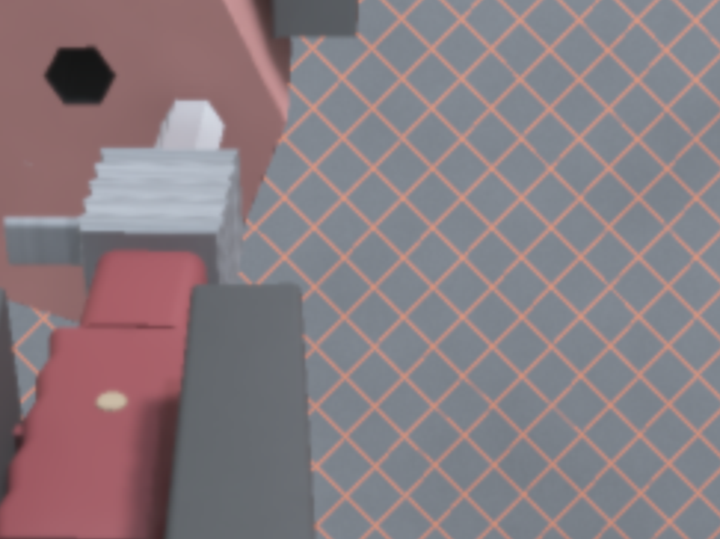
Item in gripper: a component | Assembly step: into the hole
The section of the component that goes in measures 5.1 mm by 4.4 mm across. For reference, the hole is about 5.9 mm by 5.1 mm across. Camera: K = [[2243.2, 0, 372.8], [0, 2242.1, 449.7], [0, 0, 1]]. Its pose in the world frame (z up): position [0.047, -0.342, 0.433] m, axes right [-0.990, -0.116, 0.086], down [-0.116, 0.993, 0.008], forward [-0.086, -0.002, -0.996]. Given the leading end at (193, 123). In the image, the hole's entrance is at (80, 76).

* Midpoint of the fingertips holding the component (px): (110, 416)
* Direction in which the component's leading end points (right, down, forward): [0.05, -0.57, 0.82]
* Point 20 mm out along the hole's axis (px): (51, 193)
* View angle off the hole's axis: 25.9°
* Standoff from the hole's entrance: 0.6 mm
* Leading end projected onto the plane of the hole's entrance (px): (193, 120)

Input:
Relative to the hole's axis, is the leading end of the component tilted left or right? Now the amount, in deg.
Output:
Right, 3.0°

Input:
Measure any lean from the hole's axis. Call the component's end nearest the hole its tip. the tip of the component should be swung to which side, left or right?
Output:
left

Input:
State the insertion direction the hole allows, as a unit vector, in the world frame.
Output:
[0.00, -0.56, -0.83]

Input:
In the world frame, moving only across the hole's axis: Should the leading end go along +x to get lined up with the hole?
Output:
Yes

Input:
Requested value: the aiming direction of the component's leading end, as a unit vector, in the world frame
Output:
[-0.05, -0.57, -0.82]

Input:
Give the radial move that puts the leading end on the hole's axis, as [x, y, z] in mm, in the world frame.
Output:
[9.4, -2.1, 1.5]

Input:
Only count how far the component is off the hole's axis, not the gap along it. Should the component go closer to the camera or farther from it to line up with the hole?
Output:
Closer

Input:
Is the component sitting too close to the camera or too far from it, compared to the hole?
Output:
Too far

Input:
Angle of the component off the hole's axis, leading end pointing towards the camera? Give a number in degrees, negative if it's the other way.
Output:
1.1
